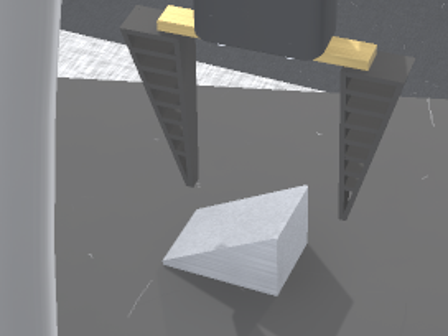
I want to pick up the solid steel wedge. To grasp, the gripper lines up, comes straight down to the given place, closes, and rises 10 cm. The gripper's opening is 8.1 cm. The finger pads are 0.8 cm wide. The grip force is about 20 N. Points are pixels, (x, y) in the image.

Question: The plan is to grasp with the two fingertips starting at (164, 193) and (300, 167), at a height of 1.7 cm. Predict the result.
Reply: The fingers miss it, and close on air.
